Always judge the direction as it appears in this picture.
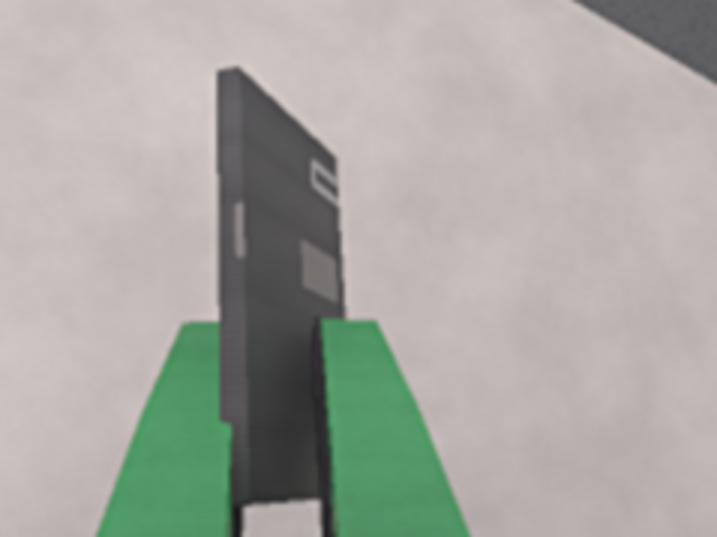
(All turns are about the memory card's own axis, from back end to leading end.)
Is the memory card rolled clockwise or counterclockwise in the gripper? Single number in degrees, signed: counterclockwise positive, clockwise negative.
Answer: 21
